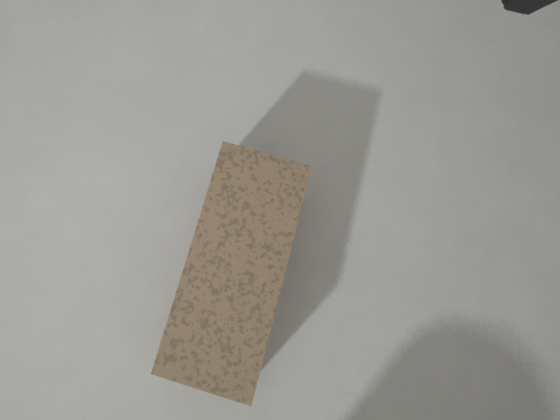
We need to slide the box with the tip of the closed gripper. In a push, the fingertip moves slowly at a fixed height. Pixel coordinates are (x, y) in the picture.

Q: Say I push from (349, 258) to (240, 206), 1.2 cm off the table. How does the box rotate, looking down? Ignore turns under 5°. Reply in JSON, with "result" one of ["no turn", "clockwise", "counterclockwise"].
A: {"result": "counterclockwise"}
